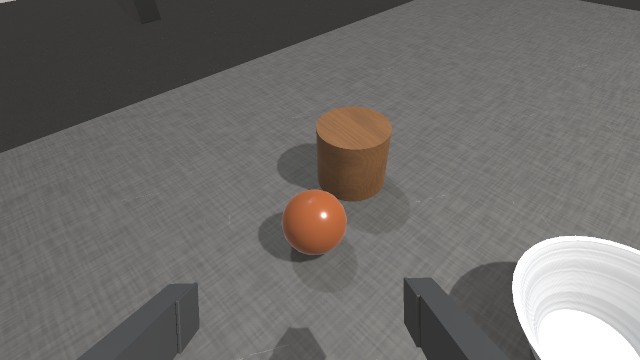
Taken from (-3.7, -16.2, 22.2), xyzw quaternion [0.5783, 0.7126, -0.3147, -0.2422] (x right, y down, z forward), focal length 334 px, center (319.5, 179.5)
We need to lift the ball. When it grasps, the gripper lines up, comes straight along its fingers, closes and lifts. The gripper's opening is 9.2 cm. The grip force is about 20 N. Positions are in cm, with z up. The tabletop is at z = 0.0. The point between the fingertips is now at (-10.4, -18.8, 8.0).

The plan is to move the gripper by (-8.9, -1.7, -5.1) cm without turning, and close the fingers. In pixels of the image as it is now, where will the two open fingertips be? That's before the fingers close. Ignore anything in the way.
(252, 222) and (374, 219)

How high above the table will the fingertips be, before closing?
2.8 cm

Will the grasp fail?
No.

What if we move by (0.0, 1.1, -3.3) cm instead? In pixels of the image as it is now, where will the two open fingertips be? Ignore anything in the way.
(235, 339) and (414, 335)

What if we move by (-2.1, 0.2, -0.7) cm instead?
(226, 273) and (407, 268)
